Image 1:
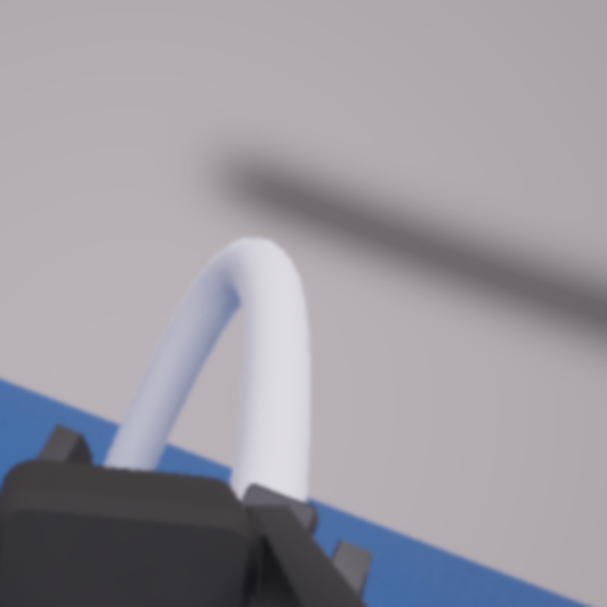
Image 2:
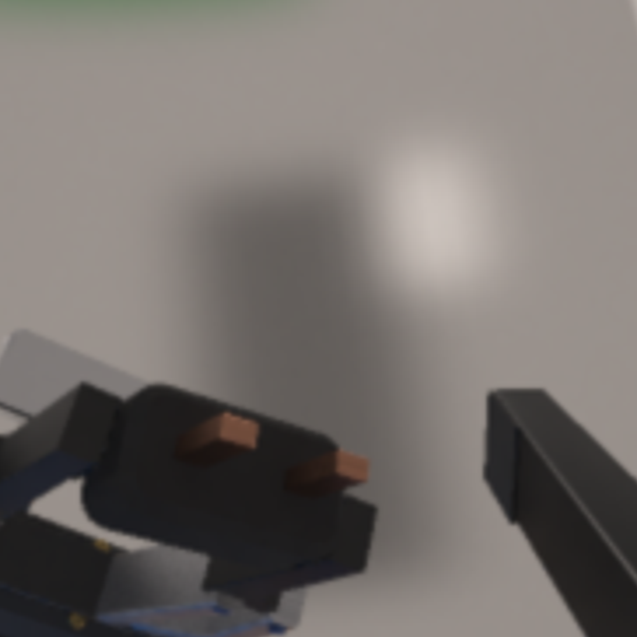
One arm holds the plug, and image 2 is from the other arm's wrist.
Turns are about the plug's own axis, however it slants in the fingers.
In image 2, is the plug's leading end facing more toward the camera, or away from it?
Toward

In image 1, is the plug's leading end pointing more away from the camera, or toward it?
Away

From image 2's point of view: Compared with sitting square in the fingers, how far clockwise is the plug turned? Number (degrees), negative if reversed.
-7

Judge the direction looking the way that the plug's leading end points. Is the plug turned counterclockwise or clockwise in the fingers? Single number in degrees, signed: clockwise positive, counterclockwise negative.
7

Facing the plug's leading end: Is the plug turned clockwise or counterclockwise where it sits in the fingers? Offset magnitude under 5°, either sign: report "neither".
Counterclockwise
